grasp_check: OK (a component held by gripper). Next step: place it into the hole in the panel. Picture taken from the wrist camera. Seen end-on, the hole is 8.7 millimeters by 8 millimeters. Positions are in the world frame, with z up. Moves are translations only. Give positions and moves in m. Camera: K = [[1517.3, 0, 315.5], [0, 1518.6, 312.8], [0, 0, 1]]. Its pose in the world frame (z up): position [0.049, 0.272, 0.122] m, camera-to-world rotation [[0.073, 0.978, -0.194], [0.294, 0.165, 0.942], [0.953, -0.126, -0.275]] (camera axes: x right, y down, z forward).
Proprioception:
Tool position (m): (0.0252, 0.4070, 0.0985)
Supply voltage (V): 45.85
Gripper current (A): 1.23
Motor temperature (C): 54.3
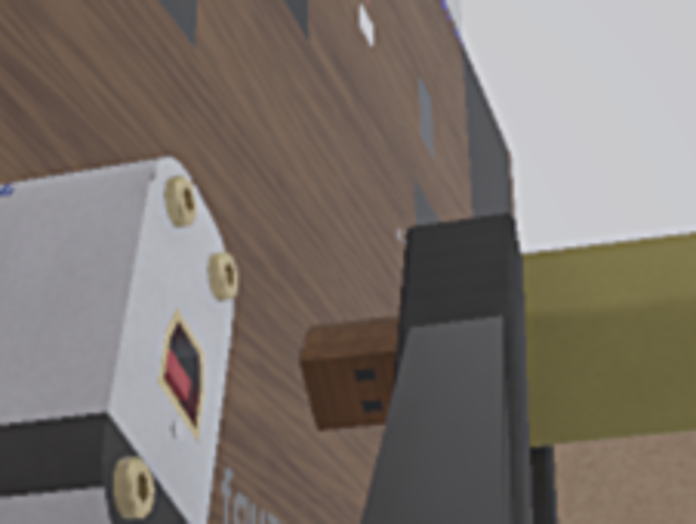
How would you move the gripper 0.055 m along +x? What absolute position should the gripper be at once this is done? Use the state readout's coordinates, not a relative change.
(0.0802, 0.4070, 0.0985)
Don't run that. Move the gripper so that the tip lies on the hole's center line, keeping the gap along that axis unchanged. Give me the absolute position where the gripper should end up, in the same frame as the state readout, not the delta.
(0.0231, 0.4096, 0.0985)
